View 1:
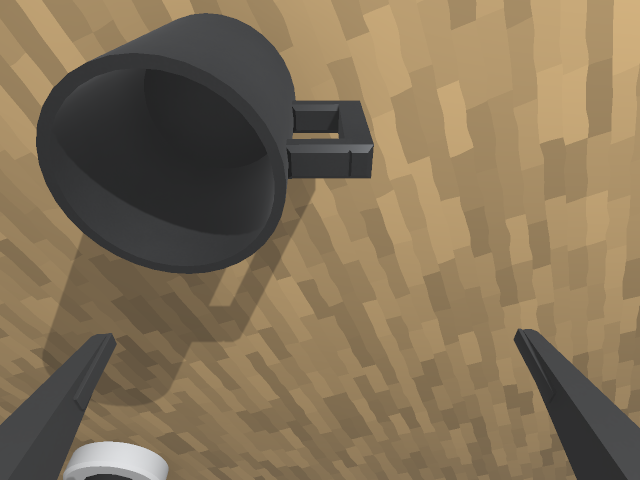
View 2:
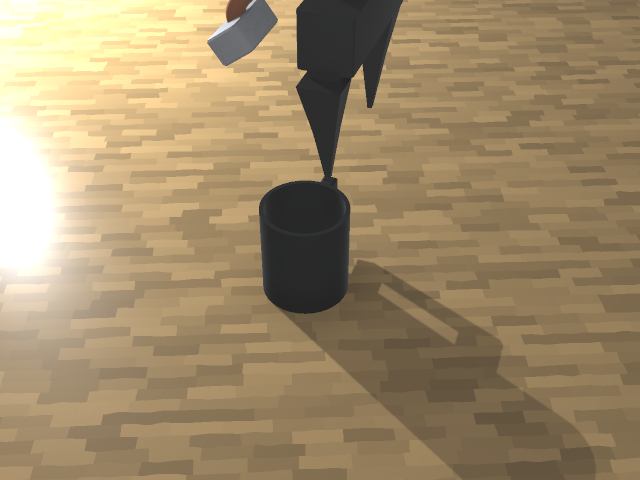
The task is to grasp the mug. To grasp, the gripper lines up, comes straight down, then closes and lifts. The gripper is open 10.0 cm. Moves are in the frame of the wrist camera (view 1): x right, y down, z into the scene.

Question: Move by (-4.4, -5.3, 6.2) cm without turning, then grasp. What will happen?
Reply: It's held firmly, and lifts cleanly.

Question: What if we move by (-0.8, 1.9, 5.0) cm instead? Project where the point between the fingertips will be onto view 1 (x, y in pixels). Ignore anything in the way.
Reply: (295, 354)

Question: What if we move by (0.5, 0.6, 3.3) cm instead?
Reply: (332, 328)

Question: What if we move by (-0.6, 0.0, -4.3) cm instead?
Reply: (267, 410)

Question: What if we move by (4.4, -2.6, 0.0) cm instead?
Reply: (493, 231)
